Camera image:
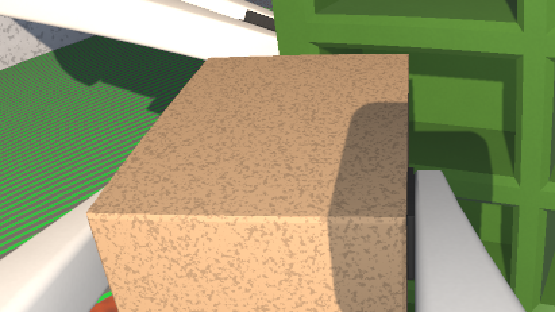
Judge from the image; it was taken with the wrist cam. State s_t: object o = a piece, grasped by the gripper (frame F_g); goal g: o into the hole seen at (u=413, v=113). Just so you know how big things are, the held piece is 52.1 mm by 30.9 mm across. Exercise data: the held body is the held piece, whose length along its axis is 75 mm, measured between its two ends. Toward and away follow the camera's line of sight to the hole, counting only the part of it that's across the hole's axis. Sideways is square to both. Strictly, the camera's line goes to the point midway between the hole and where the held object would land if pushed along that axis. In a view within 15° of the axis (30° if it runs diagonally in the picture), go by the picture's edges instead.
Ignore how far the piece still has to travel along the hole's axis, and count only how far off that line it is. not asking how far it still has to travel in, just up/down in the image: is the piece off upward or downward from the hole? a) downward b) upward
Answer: b
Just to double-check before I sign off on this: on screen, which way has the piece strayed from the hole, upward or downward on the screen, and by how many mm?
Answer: Upward, 19.7 mm
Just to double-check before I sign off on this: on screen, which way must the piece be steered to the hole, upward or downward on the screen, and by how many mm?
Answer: Downward, 19.7 mm
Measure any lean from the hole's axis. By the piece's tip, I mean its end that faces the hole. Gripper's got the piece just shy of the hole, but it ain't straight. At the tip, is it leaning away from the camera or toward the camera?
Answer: Away
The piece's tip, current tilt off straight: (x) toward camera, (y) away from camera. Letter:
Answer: y
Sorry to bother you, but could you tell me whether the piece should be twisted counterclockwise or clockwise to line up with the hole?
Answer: Counterclockwise
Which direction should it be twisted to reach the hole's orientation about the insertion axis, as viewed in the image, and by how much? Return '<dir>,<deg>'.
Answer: counterclockwise,3
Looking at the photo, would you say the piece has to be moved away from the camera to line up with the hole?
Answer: No
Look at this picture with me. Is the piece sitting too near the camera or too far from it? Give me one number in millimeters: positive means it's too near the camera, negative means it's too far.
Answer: -16.4 mm
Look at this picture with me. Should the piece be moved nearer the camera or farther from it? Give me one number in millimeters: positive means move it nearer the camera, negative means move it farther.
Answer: +16.4 mm
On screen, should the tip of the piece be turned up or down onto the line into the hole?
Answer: down
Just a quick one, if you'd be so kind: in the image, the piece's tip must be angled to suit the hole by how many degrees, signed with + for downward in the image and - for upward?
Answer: +14°
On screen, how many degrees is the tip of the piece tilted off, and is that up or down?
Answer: 14°, up
